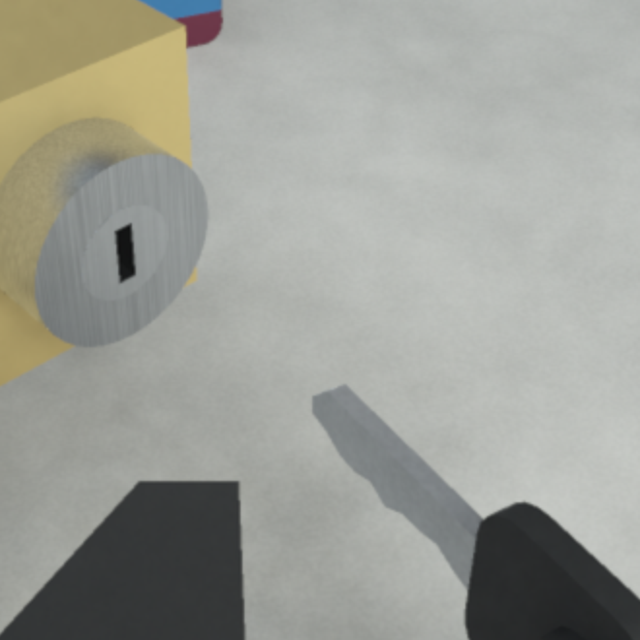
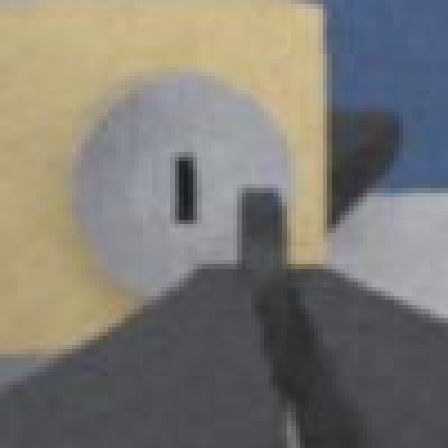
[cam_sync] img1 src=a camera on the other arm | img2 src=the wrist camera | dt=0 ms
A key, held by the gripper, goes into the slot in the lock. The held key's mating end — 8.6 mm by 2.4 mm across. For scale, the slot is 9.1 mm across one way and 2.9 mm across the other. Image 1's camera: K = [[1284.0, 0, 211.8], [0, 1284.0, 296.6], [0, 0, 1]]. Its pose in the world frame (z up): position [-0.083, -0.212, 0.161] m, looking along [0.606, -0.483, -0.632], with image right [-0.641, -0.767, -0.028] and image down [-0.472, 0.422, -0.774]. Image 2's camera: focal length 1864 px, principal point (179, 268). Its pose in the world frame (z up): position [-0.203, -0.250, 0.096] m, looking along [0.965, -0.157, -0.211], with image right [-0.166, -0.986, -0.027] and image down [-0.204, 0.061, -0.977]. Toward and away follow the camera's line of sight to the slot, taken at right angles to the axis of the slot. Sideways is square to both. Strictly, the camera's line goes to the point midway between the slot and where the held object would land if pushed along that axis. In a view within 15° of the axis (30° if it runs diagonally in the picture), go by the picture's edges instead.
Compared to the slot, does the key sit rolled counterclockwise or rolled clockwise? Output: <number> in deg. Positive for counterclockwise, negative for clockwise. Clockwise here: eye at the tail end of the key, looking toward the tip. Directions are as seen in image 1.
-1.7
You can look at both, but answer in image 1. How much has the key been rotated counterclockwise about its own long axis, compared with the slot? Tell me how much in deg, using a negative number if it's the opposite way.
-1.7
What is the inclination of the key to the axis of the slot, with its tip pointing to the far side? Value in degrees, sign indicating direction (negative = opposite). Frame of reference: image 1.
6.9
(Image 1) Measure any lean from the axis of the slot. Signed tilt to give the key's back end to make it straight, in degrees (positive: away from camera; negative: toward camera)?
+6.9°
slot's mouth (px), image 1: (125, 253)
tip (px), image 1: (320, 400)
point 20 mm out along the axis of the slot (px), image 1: (219, 324)
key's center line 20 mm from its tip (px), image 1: (425, 506)
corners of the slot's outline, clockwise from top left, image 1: (114, 230), (131, 222), (135, 275), (119, 283)
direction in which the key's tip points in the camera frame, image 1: [-0.50, -0.51, 0.69]
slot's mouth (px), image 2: (185, 189)
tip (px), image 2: (244, 247)
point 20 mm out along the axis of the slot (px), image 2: (213, 217)
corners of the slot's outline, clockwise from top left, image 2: (173, 156), (195, 154), (197, 223), (175, 224)
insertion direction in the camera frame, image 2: [-0.17, -0.20, 0.96]
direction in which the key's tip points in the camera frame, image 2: [0.00, -0.19, 0.98]
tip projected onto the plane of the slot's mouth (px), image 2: (185, 190)
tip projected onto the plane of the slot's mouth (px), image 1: (125, 253)
